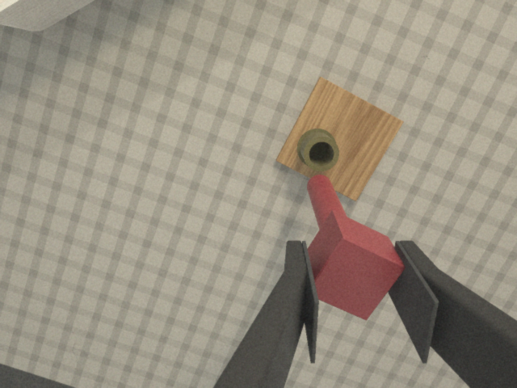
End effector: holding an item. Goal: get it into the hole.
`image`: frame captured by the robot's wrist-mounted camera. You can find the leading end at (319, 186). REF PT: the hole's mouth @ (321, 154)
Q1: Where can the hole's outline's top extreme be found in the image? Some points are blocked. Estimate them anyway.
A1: (322, 141)
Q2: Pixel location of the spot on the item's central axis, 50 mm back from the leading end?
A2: (334, 227)
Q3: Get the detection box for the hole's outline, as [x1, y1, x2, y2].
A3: [309, 141, 333, 166]
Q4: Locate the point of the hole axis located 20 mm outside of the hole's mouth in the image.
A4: (327, 161)
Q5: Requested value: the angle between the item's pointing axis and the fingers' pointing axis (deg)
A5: 0.0°
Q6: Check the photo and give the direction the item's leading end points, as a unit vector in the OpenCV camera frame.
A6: [0.00, -0.37, 0.93]
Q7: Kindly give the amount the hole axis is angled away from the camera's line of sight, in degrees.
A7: 12.8°
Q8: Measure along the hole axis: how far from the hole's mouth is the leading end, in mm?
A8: Unclear when looking along the axis: roughly 1 to 25 mm. A side view would settle it.
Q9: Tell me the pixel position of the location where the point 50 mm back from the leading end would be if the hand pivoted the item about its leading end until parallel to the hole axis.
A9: (334, 215)
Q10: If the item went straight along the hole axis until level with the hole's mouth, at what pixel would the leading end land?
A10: (317, 183)
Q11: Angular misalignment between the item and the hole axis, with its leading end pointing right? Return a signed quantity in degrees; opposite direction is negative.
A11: -0.4
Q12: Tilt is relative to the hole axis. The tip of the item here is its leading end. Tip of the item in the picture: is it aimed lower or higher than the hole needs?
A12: higher
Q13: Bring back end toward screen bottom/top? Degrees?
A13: Toward screen top, 6.5°
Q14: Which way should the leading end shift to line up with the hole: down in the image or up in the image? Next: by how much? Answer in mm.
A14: Up, 16.5 mm
